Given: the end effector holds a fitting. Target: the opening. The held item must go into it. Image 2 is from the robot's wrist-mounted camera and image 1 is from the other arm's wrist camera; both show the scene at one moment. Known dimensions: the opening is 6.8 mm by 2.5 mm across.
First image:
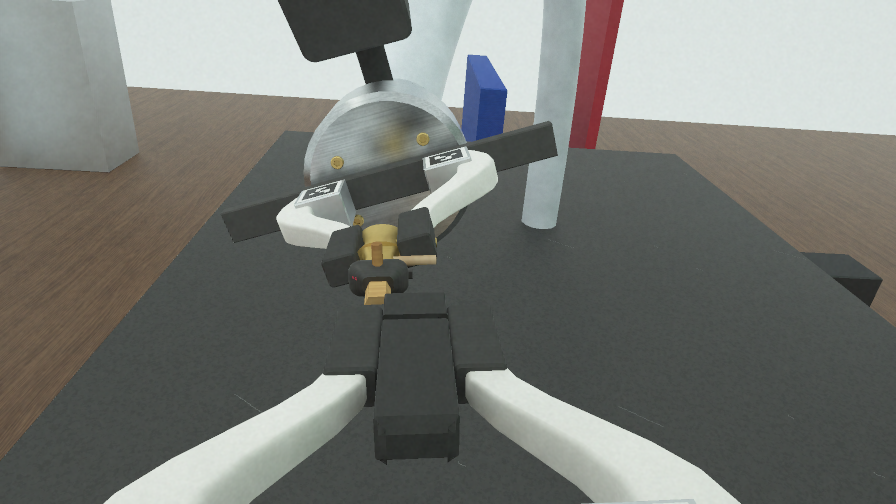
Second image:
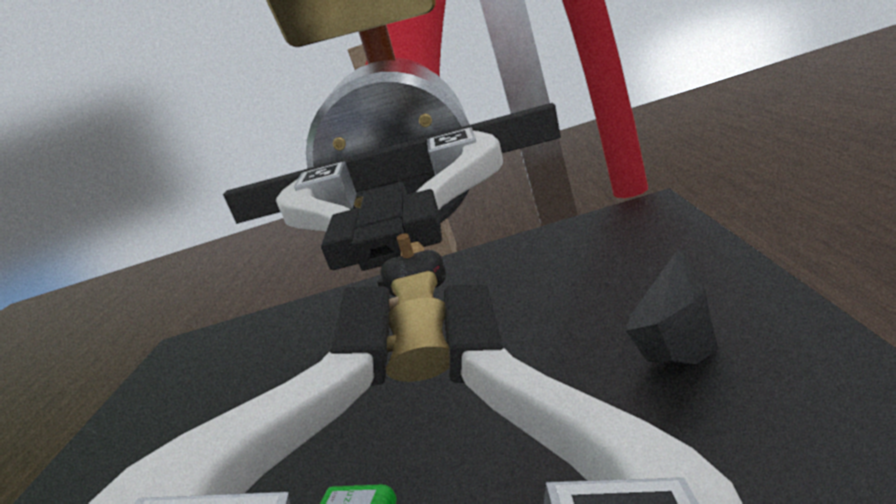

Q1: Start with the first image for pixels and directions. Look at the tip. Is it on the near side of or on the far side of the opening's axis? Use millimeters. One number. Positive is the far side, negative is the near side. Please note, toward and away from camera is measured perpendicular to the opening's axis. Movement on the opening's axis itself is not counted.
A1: 0.0
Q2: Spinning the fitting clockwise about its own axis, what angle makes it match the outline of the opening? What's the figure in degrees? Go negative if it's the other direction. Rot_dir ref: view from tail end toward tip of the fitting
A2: -1
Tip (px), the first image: [376, 300]
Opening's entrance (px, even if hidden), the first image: [415, 309]
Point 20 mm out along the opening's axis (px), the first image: [414, 270]
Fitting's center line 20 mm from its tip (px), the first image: [379, 267]
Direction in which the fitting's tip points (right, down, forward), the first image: [0.09, 0.34, -0.94]
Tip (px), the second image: [411, 246]
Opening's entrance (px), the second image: [380, 252]
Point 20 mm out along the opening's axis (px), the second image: [375, 290]
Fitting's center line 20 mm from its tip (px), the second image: [414, 288]
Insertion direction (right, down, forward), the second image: [-0.06, -0.42, 0.90]
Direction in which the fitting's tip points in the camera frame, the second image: [-0.10, -0.46, 0.88]
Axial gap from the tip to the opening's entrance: 3.1 mm
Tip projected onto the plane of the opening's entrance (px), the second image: [411, 241]
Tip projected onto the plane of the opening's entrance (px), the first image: [376, 307]
